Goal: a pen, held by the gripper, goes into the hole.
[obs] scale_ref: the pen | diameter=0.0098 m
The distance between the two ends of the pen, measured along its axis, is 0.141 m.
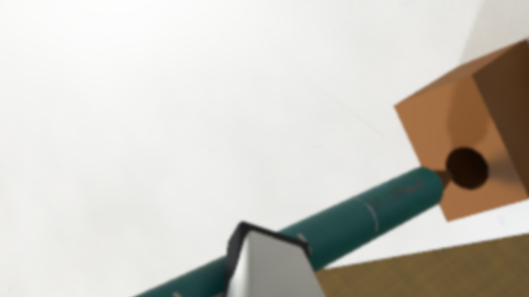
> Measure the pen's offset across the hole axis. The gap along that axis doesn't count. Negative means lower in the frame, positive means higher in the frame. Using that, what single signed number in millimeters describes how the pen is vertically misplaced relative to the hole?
-1.3 mm

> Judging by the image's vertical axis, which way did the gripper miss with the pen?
Down

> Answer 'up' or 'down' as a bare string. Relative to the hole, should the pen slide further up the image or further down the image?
up

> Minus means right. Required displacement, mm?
-2.8 mm

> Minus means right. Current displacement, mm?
2.8 mm

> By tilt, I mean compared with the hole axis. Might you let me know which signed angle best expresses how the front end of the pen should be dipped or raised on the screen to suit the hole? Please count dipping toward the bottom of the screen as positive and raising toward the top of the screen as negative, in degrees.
-4°

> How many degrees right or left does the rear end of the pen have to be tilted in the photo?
6° right.

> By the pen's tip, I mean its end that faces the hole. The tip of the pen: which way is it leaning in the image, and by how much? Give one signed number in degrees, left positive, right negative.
-6°
